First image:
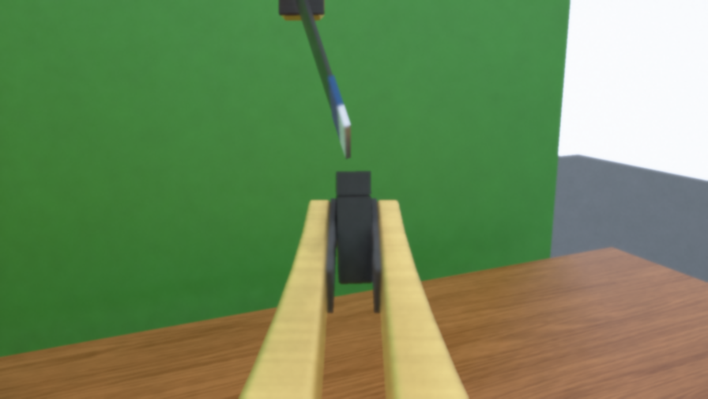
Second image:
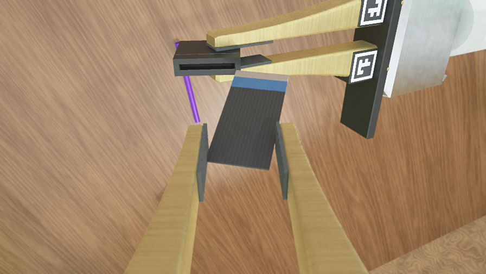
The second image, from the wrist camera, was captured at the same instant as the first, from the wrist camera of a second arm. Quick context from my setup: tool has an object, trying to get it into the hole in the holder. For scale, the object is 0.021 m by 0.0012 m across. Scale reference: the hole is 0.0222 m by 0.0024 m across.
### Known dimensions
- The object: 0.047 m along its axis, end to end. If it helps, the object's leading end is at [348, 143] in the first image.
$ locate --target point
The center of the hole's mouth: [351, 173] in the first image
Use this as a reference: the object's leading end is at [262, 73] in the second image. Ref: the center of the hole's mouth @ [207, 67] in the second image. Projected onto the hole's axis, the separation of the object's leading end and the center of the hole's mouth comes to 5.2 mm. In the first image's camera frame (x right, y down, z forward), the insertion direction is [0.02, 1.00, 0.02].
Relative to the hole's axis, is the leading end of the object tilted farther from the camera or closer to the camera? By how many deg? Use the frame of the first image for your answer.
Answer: Closer, 13 degrees

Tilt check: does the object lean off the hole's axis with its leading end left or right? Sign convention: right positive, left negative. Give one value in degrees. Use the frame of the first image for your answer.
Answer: 16

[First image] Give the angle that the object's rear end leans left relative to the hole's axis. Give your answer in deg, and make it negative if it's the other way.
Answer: 16

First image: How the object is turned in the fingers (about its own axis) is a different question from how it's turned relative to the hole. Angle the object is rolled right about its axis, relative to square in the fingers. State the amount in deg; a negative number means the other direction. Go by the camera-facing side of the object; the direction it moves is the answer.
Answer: 2

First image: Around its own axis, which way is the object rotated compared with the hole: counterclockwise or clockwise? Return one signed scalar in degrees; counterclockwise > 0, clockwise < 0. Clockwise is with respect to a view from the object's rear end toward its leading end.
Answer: 0

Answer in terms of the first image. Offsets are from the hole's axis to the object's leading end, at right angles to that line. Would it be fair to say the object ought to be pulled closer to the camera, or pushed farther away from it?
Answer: pushed
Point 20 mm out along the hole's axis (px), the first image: [349, 87]
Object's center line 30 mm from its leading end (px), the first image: [304, 10]
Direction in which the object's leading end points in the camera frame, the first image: [0.30, 0.93, -0.19]
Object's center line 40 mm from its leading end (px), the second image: [241, 148]
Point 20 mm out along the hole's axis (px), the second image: [203, 87]
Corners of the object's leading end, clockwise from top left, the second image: [236, 70], [288, 74], [288, 77], [236, 72]
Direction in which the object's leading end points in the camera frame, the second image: [0.21, -0.73, 0.65]
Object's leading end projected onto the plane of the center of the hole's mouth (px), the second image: [261, 68]
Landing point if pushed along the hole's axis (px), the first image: [348, 169]

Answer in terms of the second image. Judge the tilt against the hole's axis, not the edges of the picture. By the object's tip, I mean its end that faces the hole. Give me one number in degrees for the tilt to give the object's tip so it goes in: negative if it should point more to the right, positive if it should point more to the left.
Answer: +12°

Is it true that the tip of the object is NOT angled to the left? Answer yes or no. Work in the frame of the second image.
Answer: yes
